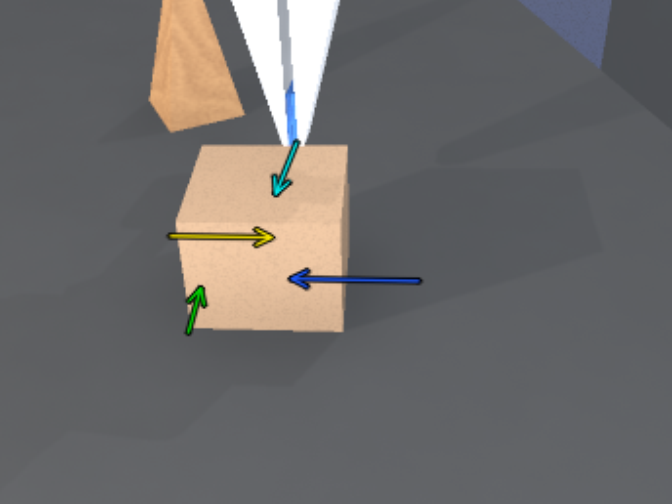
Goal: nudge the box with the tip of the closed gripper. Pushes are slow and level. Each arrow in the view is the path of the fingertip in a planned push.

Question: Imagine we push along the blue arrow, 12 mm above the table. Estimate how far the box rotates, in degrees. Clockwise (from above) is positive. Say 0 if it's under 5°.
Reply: 6
